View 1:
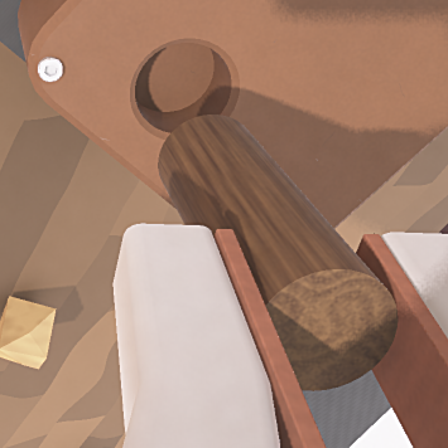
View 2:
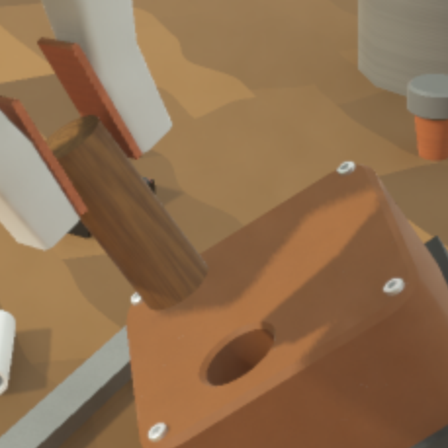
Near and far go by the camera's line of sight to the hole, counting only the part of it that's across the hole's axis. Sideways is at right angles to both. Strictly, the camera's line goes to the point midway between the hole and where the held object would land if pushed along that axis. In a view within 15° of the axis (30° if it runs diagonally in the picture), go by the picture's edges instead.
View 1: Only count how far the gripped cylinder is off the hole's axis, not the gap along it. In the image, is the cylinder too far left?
Yes
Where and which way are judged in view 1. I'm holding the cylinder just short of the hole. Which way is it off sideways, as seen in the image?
Left.
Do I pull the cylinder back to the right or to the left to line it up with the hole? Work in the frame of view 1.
right
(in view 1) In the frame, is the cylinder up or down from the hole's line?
It's down from the line in the frame.
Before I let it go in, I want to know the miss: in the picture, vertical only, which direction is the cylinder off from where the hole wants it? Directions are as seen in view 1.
Down
